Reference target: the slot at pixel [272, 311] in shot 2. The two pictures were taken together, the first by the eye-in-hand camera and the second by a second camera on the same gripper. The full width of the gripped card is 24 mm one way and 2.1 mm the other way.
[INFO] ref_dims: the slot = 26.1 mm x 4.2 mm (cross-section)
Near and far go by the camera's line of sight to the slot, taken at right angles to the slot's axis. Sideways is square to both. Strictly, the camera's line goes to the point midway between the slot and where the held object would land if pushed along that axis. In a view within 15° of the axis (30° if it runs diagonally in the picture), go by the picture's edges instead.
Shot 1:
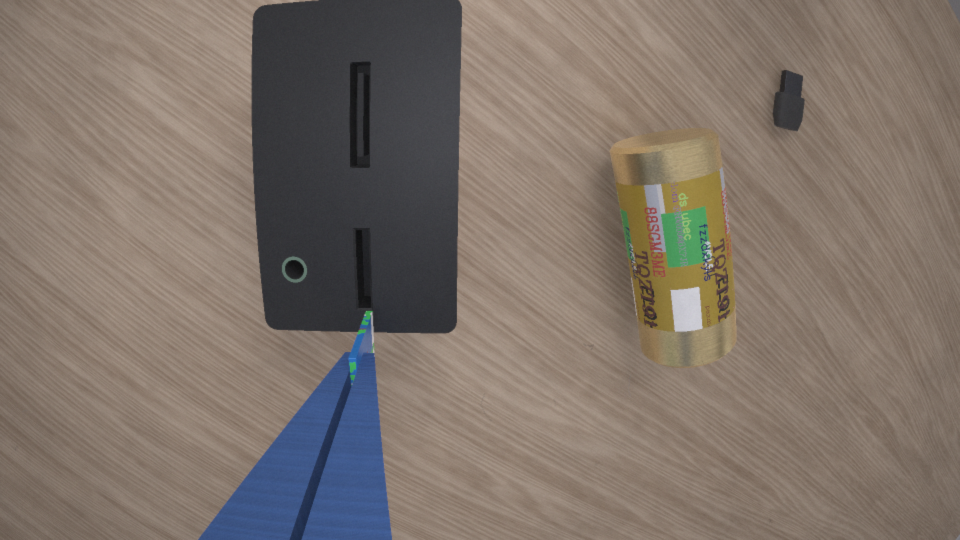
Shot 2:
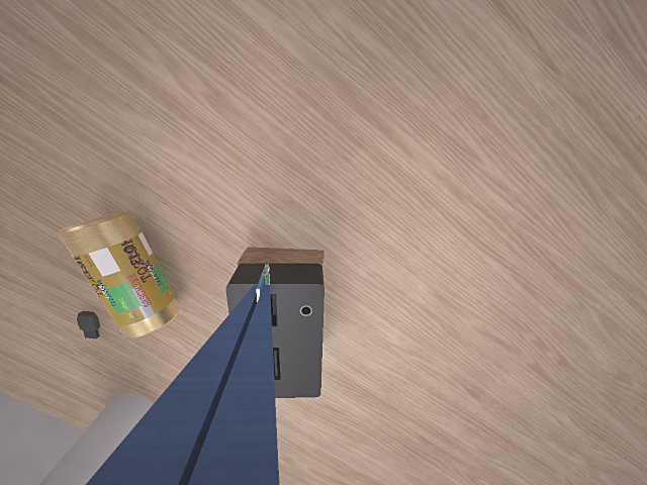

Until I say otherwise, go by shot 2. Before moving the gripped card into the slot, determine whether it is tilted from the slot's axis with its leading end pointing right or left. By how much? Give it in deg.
right, 1 degree
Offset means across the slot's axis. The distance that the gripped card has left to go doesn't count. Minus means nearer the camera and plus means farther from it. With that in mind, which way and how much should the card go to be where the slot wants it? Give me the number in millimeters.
+24 mm
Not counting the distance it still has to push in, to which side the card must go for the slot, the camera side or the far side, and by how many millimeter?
To the far side, 24 mm.
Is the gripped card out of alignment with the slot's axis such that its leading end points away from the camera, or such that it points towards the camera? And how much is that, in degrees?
away, 3 degrees
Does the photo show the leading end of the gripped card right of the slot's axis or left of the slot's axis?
left
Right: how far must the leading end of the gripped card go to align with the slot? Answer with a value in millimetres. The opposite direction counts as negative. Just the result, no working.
8
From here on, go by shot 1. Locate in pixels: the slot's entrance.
x=362, y=270
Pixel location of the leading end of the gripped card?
x=371, y=343
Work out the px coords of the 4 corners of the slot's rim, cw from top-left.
x=354, y=230, x=368, y=230, x=370, y=308, x=358, y=308
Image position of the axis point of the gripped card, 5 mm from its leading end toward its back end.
x=368, y=350
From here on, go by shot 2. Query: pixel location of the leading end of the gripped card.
x=268, y=280
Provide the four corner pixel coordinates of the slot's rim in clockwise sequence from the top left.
x=268, y=294, x=275, y=294, x=276, y=326, x=270, y=326
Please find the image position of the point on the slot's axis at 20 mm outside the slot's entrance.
x=268, y=330
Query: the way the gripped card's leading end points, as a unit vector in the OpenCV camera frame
[-0.05, -0.33, 0.94]
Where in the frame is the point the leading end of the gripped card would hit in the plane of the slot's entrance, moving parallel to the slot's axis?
x=268, y=279
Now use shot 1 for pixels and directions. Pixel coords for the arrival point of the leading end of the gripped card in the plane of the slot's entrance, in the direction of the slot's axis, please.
x=371, y=341
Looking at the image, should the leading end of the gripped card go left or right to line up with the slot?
left
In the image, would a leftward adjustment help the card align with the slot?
Yes
